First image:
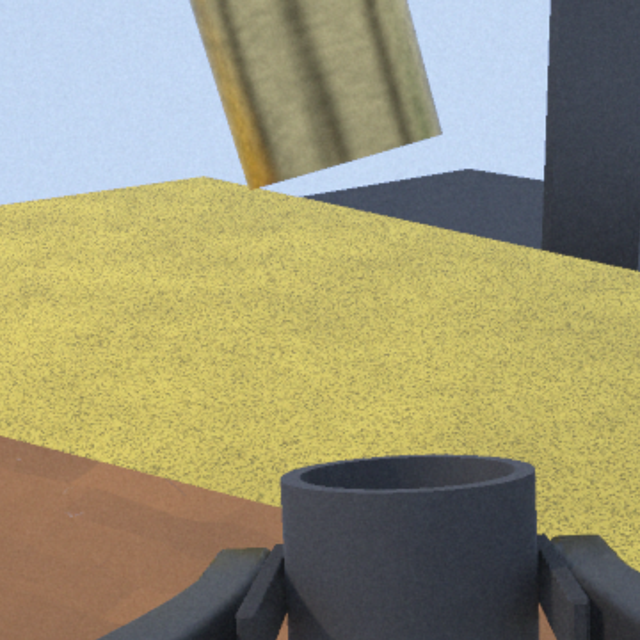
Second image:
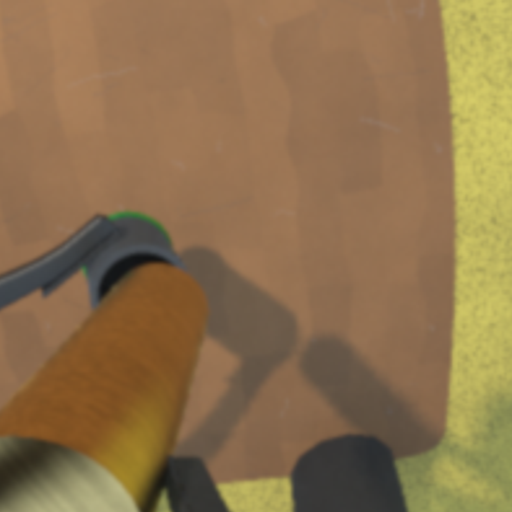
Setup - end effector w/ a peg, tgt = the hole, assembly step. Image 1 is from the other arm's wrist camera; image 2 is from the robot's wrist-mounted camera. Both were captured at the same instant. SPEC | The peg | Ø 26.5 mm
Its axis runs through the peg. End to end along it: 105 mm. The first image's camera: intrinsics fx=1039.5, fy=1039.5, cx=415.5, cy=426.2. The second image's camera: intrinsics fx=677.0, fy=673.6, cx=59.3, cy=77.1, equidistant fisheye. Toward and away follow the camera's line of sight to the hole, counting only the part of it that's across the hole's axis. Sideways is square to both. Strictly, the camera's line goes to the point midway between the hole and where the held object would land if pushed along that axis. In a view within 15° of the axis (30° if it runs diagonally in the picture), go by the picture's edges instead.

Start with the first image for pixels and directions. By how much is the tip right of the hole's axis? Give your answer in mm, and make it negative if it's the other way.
-6.4

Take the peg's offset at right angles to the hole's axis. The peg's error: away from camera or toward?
Away from the camera.

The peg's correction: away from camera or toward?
Toward the camera.

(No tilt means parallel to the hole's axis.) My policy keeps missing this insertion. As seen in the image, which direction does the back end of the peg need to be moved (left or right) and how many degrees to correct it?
Right, 14 degrees

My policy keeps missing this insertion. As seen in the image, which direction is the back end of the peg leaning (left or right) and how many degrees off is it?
Left, 14 degrees

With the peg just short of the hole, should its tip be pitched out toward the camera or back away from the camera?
Out toward the camera

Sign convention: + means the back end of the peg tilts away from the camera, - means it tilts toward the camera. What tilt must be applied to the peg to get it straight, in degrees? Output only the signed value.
+9

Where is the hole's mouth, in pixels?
[407, 471]

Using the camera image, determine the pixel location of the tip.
[345, 162]

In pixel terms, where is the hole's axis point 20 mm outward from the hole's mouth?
[401, 317]

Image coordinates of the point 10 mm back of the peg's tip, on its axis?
[323, 85]

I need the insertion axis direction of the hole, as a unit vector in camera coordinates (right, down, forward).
[0.04, 0.99, 0.10]

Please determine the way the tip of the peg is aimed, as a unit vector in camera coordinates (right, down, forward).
[0.27, 0.93, 0.26]

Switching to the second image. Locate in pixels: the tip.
[158, 312]

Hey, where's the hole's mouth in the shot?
[141, 293]

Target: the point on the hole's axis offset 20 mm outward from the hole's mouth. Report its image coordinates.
[149, 314]

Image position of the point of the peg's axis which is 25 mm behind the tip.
[143, 341]

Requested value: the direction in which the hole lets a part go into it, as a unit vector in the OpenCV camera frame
[0.00, 0.00, 1.00]

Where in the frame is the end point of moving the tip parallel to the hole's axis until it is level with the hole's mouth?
[140, 269]

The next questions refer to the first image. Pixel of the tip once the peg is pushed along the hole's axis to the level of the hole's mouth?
[359, 468]

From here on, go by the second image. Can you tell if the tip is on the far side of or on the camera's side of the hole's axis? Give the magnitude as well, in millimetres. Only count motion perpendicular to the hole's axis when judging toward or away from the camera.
7.8 mm to the camera's side
